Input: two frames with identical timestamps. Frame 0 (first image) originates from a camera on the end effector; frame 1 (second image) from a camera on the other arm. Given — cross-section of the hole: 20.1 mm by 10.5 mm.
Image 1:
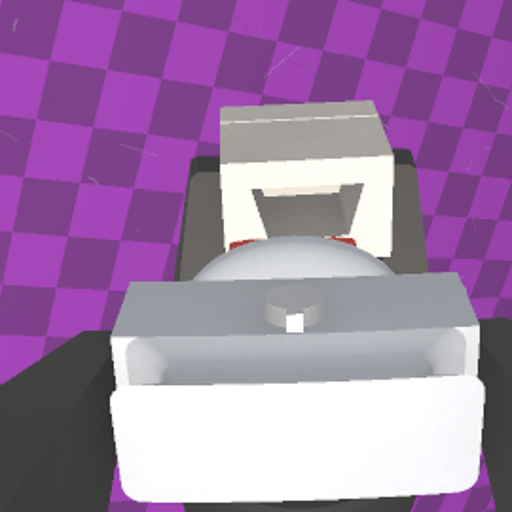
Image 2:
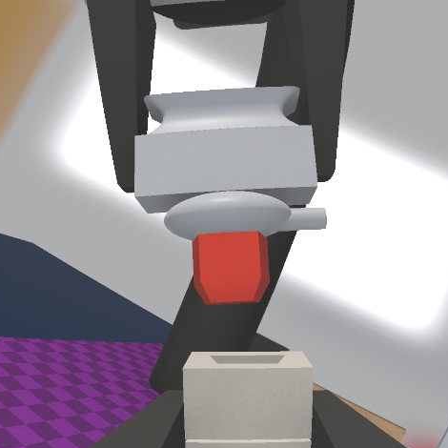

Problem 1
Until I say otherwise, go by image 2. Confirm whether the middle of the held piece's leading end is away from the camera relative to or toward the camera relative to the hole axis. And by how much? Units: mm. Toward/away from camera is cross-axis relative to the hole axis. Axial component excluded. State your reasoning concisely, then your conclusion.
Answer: Image 2: leading end at (232, 302), hole at (247, 359)
Image 1: leading end at (293, 257), hole at (308, 212)
Let g be the gap along the axis, d the offset away from image 2's camera, and s the offset to the right in image 2
s ≈ -3.7 mm
In image 2 it looks 14.0 mm out along the axis: 0.98 g + 0.2 d = 14.0
In image 1 it looks 7.0 mm out along the axis: 0.49 g - 0.87 d + 0.11 s = 7.0
Solving: g = 14.4 mm, d = -0.4 mm
=> 0.4 mm toward
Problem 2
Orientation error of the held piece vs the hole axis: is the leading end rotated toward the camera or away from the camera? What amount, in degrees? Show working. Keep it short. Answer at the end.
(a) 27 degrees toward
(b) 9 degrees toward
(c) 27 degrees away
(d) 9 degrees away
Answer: If it were straight, the held piece would be seen about 85° from end-on
It's seen about 94° from end-on
Its rear end leans 94 - 85 = 9° away from the camera, so its leading end points toward the camera
=> b
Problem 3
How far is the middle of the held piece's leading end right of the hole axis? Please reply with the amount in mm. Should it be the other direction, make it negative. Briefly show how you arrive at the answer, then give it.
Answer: Leading end at (232, 302), hole at (247, 359)
Gap along the axis ≈ 14.4 mm
Pushed straight in, it lands at (232, 359)
Its miss has a component of 14.8 px left
Scale that way ≈ 3.97 px/mm
Offset = 14.8 / 3.97 = 3.7 mm
=> -3.7
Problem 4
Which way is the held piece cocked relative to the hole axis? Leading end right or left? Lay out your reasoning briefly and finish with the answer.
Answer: Leading end at (232, 302)
50 mm back along its center line: (223, 118)
If it were straight, that would be at (232, 106)
The difference has a component of 9.8 px left
At about 3.8 px/mm, that's 9.8 / 3.8 = 2.6 mm
Its rear end leans asin(2.6 / 50) = 3° that way, so its leading end points right
=> right
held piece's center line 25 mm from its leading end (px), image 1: (295, 326)
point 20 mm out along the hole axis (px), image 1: (318, 272)
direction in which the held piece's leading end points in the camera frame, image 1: [-0.01, -0.24, 0.97]
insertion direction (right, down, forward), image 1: [-0.07, -0.38, 0.92]
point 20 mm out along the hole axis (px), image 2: (247, 280)
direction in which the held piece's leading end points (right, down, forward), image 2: [0.06, 0.99, -0.10]
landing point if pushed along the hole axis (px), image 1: (287, 215)
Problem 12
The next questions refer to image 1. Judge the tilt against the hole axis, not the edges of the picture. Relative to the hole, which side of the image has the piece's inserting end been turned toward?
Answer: Right
